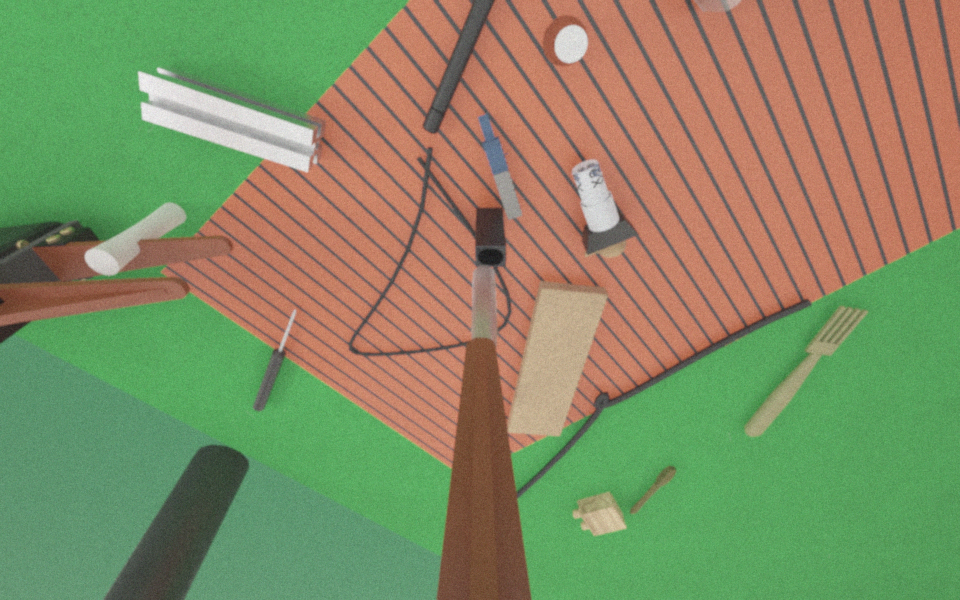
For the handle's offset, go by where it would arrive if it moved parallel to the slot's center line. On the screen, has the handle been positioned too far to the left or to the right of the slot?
It has been positioned too far to the left.

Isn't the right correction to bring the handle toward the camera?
Yes

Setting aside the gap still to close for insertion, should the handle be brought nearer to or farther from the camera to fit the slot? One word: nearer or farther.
nearer

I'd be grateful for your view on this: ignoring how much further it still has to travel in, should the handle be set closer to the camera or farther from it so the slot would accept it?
closer

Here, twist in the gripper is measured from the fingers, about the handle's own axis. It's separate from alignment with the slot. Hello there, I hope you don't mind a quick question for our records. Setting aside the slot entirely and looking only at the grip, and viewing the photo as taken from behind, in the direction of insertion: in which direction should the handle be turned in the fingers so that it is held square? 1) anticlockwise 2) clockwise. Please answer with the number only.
2

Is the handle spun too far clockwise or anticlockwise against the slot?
anticlockwise

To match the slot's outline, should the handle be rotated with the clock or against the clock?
with
